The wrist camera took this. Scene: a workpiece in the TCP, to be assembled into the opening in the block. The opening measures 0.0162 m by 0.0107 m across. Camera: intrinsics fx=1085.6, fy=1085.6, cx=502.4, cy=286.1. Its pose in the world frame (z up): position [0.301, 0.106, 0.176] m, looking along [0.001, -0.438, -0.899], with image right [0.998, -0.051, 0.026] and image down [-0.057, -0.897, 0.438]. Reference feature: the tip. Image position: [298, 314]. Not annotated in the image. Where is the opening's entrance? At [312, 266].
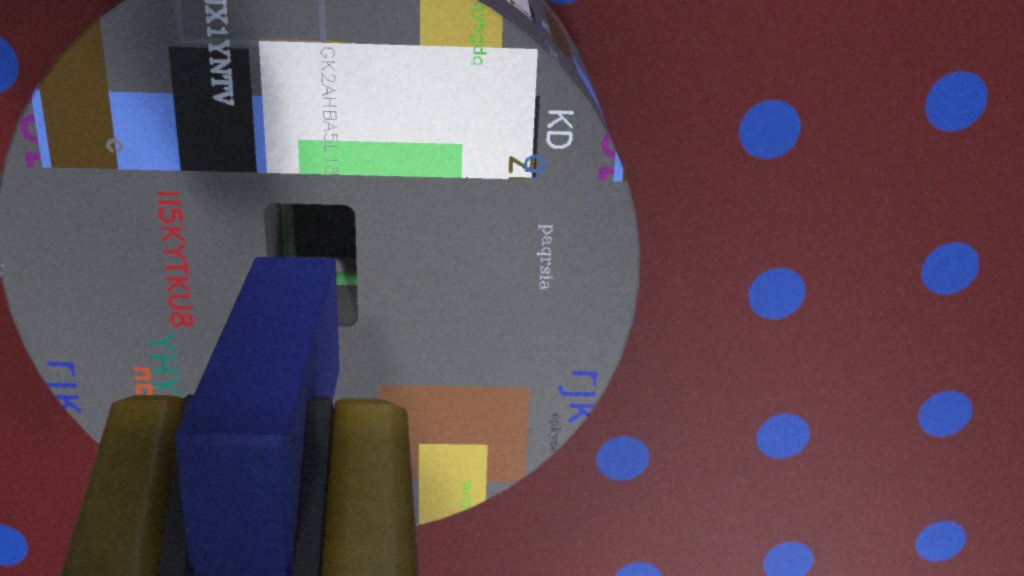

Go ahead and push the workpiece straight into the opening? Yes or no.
Yes. It's lined up and straight, so push it straight in.

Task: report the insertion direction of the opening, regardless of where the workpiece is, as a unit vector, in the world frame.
[0.00, 0.00, -1.00]

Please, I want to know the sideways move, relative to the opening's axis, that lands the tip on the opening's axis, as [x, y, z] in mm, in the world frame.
[0.1, 0.5, 0.0]

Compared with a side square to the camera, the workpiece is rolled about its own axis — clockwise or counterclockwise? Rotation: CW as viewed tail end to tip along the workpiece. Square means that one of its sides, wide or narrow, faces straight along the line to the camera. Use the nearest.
counterclockwise

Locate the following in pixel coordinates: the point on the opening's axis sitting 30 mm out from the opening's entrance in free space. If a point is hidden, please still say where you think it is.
[270, 398]

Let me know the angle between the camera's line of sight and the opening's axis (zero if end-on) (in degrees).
26.2°

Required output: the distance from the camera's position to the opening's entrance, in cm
13.3 cm

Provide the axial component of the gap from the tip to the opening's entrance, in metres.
0.0114 m

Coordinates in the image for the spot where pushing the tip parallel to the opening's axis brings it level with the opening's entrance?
[312, 270]

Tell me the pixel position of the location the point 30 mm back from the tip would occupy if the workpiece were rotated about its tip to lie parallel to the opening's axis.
[248, 473]
